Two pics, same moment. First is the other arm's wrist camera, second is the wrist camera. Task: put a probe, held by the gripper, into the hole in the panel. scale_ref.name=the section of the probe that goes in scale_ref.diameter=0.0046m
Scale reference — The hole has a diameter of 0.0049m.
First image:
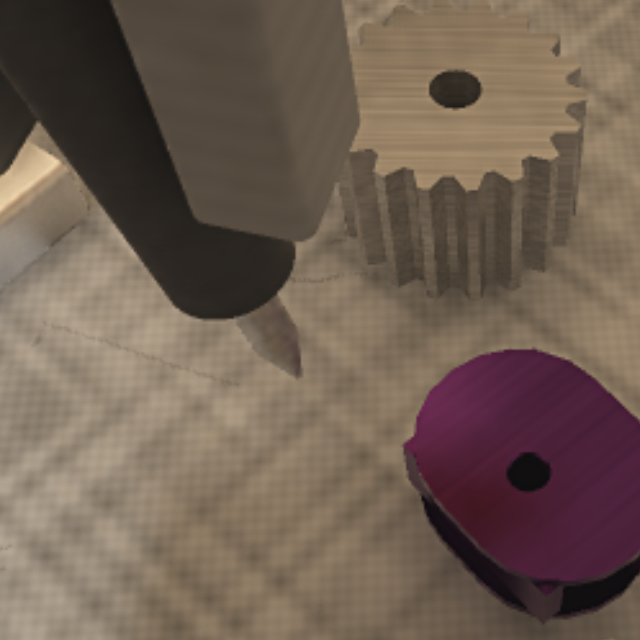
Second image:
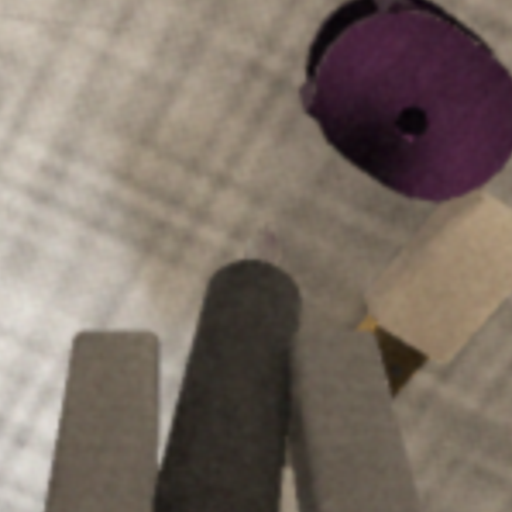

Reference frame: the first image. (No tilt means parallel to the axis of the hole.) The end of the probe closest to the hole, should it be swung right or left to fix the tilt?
It should be swung left.
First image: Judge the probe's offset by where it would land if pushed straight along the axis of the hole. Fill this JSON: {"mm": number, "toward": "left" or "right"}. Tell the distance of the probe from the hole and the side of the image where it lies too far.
{"mm": 23.9, "toward": "left"}
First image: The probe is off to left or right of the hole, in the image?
Left
